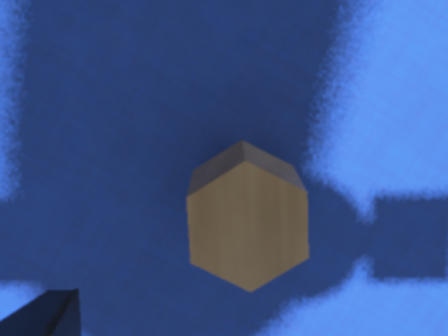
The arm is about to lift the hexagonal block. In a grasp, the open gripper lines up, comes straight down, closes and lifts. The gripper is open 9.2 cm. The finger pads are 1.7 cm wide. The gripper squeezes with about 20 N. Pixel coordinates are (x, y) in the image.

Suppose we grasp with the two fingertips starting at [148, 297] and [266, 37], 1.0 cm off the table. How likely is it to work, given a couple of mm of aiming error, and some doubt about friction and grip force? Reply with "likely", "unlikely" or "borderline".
borderline
